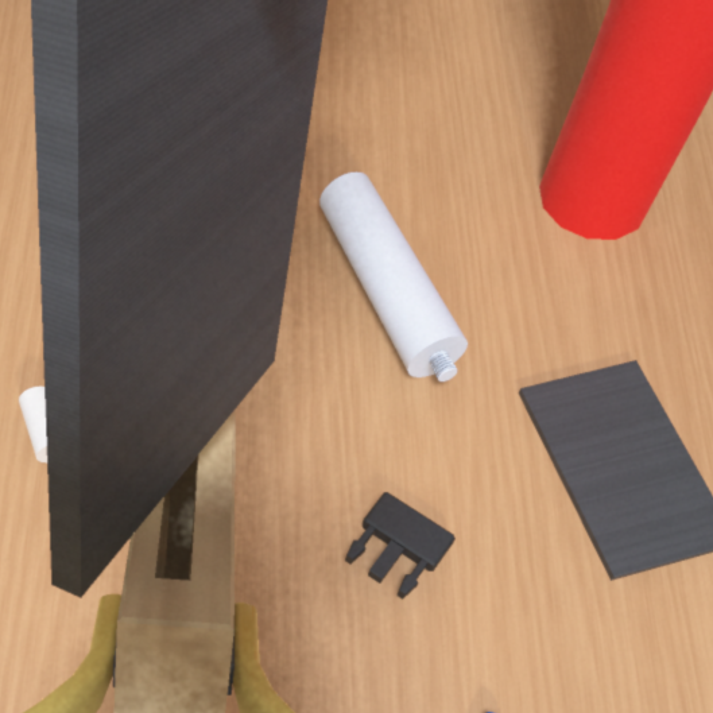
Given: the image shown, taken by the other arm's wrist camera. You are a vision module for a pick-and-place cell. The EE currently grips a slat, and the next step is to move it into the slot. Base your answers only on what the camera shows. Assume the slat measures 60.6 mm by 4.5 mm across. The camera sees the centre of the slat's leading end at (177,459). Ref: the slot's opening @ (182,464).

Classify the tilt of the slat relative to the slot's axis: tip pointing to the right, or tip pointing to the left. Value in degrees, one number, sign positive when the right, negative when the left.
-1
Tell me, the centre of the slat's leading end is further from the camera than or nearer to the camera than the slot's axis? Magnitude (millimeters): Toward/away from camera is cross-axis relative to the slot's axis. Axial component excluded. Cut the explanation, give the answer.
8.3 mm nearer
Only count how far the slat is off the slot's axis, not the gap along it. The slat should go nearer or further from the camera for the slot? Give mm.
Further, 8.3 mm.
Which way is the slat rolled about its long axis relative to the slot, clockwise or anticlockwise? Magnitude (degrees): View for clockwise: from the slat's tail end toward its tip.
25 degrees clockwise
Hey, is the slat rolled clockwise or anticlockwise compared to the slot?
clockwise
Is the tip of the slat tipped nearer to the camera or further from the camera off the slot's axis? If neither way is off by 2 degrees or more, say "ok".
further
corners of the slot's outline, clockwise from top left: (177,379), (203,381), (190,580), (154,578)
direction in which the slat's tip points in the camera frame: [-0.08, 0.73, 0.68]
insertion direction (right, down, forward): [-0.08, 0.85, 0.52]
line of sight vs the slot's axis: 60 degrees
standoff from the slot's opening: 5.6 mm
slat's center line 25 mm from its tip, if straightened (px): (187,300)
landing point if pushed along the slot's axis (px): (175,491)
